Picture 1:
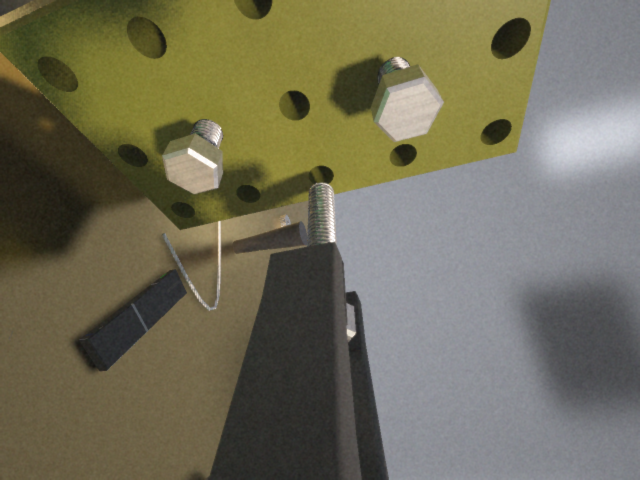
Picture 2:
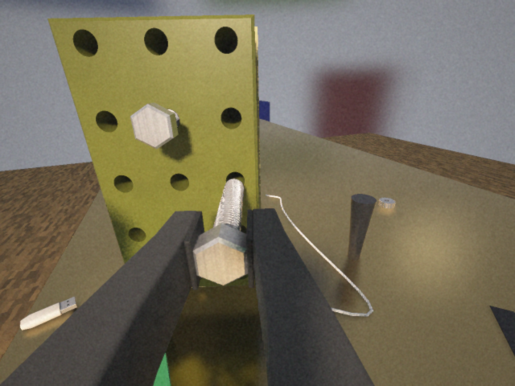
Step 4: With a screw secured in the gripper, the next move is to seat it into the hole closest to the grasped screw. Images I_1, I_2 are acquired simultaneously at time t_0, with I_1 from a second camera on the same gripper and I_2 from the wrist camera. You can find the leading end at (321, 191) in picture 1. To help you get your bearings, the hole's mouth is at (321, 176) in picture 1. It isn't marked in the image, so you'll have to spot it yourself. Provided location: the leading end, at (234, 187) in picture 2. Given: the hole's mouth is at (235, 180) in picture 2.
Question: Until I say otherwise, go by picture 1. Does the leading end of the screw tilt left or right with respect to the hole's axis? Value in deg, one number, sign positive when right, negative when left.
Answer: 0.1
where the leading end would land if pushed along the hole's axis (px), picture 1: (321, 176)
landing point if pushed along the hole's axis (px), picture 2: (235, 180)
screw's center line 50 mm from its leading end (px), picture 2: (226, 232)
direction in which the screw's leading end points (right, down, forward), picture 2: [-0.02, -0.41, 0.91]
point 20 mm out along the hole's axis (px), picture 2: (233, 192)
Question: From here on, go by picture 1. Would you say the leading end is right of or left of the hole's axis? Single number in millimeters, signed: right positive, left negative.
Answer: 0.0
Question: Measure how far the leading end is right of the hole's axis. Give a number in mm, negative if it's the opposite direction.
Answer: 0.0
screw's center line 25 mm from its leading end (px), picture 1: (321, 232)
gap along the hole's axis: 11.5 mm
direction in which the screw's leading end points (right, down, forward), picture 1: [-0.01, -0.77, 0.64]
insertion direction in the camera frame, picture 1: [-0.01, -0.77, 0.63]
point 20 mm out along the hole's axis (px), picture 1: (321, 204)
